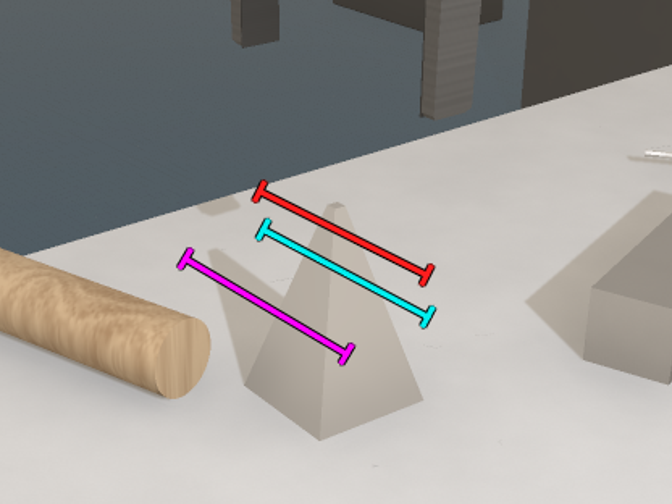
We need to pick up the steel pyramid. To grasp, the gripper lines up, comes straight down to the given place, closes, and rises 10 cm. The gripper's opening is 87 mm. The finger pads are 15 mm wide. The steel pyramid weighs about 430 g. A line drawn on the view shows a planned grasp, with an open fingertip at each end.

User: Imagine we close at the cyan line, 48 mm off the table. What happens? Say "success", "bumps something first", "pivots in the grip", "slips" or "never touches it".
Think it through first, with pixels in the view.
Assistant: Open fingertips: (263, 229) and (427, 316)
Way in: clear.
The fingers overlap it by 24 mm from their tips.
Width at the pads: 17 mm
Once gripped, the pads press on it about 15° from head-on.
Weight: about 430 g
Center of mass: (334, 343), 1 mm horizontally from the middle of where it's gripped
The pads can hold that.
Answer: success
